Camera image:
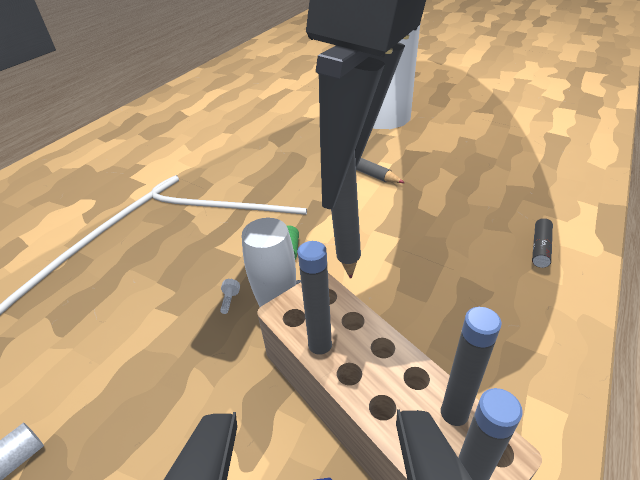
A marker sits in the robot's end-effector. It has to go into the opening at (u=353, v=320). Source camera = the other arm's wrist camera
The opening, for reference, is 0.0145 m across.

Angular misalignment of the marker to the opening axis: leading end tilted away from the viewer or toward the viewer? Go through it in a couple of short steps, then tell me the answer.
If it were straight, the marker would be seen about 43° from end-on
It's seen about 40° from end-on
Its top leans 43 - 40 = 3° toward the viewer, so its leading end points away from the viewer
Answer: away
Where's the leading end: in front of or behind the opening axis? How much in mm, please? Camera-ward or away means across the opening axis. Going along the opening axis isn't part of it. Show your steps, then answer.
Leading end at x=350, y=277, opening at x=353, y=320
Gap along the axis ≈ 26.7 mm
Pushed straight in, it lands at x=350, y=306
Its miss has a component of 14.5 px away from the viewer
Scale that way ≈ 1.25 px/mm
Offset = 14.5 / 1.25 = 11.6 mm
Answer: behind, 11.6 mm
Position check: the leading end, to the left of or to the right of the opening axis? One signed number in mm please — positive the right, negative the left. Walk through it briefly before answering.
Leading end at x=350, y=277, opening at x=353, y=320
Gap along the axis ≈ 26.7 mm
Pushed straight in, it lands at x=350, y=306
Its miss has a component of 2.0 px to the left
Scale that way ≈ 1.58 px/mm
Offset = 2.0 / 1.58 = 1.3 mm
Answer: -1.3
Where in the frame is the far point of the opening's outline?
x=352, y=311
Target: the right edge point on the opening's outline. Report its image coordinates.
x=364, y=320
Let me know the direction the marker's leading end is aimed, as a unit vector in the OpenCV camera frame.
[0.09, 0.70, 0.71]
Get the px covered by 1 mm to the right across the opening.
1.6
